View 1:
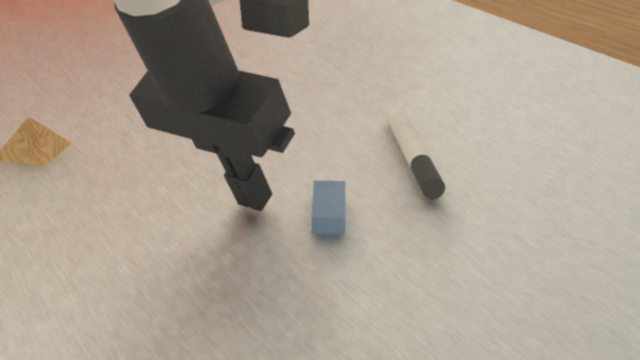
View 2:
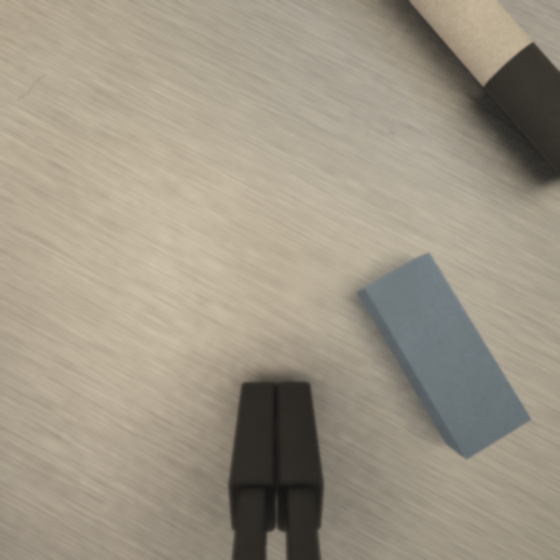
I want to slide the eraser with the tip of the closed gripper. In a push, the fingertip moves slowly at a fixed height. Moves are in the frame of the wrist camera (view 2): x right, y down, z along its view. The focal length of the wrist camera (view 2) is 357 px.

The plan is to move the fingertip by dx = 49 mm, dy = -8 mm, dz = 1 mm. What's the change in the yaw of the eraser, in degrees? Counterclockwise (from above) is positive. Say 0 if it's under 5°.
27
